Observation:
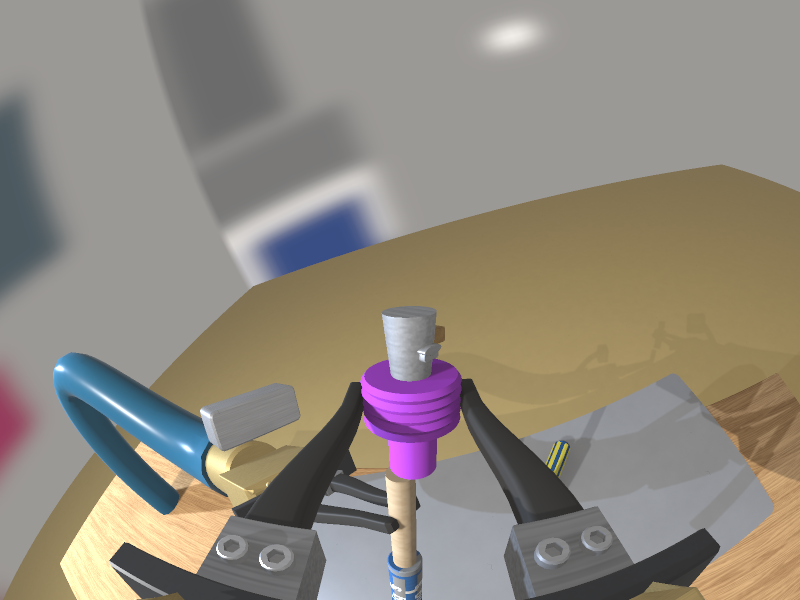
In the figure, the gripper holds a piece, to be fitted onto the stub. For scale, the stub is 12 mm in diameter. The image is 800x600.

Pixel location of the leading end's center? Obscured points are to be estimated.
(413, 465)
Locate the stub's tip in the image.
(400, 472)
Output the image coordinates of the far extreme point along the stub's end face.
(400, 463)
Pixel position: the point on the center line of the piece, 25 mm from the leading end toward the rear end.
(412, 410)
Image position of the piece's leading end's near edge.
(414, 480)
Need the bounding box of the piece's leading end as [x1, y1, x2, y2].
[390, 451, 436, 480]
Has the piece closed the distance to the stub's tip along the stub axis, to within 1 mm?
no
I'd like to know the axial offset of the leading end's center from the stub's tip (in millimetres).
6.4
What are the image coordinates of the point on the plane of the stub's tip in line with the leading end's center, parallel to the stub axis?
(413, 477)
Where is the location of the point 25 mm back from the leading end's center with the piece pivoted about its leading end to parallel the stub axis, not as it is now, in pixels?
(412, 410)
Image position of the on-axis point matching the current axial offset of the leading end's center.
(399, 460)
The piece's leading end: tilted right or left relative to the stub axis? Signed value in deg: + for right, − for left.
0
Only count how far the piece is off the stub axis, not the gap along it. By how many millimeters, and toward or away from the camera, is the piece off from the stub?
3.0 mm toward the camera.
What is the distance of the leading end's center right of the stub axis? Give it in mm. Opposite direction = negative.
5.1
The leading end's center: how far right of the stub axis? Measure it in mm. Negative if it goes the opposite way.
5.1
